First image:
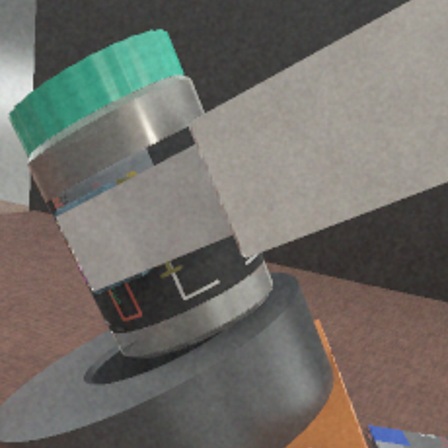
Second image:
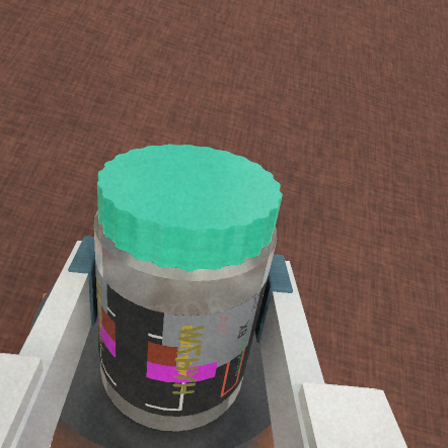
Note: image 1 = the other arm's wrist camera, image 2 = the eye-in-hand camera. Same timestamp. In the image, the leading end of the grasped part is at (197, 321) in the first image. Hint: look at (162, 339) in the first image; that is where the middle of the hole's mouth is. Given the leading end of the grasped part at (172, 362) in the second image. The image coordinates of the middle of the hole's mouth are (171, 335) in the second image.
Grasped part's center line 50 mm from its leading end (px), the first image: (131, 177)
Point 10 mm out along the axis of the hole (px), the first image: (149, 314)
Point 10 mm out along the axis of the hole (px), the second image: (173, 319)
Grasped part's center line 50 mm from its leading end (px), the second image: (182, 262)
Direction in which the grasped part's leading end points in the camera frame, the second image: [-0.09, 0.86, 0.50]
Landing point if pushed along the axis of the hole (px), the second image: (172, 365)
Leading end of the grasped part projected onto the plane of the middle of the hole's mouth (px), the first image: (199, 326)
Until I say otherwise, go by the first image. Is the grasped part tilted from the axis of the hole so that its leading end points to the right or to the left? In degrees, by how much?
0°
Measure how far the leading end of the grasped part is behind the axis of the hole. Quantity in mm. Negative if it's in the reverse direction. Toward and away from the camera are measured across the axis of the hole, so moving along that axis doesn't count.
-5.9
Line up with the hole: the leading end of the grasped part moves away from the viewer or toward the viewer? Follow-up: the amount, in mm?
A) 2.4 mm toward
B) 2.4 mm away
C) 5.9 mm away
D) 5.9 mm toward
C
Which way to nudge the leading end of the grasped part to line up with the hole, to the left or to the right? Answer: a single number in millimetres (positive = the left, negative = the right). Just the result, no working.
13.4
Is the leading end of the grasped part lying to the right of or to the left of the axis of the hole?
Right
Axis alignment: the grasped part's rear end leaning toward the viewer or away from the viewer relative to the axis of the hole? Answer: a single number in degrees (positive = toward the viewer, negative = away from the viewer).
0
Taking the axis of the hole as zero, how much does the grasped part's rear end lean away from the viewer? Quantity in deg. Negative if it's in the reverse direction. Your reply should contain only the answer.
0
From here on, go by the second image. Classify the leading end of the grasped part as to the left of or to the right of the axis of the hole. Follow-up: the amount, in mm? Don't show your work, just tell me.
Right, 1.4 mm
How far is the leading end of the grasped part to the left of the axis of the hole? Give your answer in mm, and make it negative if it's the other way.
-1.4
